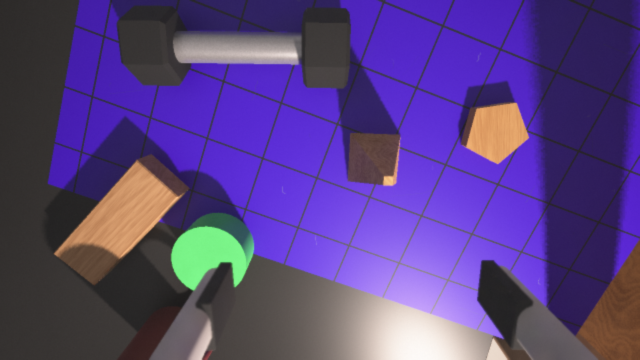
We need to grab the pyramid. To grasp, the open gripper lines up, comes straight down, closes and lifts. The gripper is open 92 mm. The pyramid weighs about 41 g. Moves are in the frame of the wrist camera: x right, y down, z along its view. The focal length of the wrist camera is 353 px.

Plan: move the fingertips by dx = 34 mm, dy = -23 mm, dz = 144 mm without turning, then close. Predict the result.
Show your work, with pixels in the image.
Open fingertips: (322, 200) and (439, 198)
Their height above the table: 62 mm
Way in: clear.
Between the pads: nothing. They close 5 mm to the side of it.
Answer: The fingers miss it, and close on air.
